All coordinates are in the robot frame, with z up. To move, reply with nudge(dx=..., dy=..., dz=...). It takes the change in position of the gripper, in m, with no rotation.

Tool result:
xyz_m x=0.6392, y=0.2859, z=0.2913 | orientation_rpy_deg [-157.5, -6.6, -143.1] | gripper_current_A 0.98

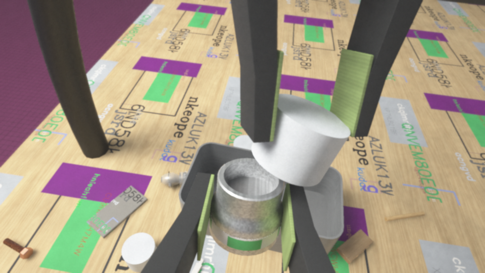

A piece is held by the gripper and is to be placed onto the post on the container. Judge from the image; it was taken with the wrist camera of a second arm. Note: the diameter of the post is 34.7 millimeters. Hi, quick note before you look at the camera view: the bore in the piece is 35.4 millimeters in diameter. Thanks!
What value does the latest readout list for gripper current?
0.98 A
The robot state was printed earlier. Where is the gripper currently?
x=0.6392, y=0.2859, z=0.2913
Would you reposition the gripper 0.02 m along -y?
nudge(dx=0.0000, dy=-0.0200, dz=0.0000)
